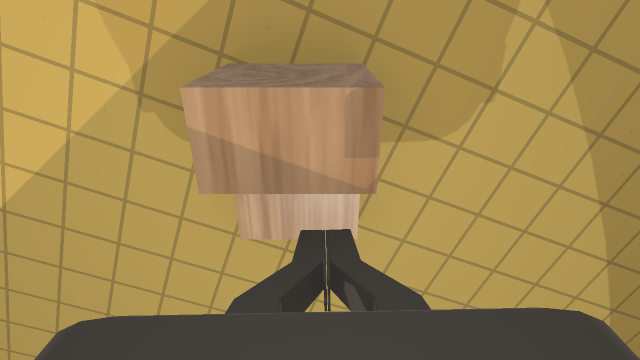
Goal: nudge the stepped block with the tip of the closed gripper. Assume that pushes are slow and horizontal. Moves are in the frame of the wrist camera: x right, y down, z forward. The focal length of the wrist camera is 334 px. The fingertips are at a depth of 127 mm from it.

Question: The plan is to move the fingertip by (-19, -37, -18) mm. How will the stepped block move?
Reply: It slides along with almost no turn.

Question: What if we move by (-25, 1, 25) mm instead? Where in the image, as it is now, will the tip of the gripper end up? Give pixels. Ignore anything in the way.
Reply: (270, 236)

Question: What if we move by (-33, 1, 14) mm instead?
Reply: (246, 239)

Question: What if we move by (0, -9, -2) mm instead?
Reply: (326, 220)
